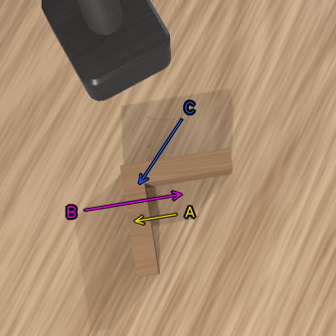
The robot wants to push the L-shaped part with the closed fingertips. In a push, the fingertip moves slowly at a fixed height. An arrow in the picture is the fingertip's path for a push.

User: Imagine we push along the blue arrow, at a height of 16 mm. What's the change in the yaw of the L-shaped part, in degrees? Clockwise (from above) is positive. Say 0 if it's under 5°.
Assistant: -12
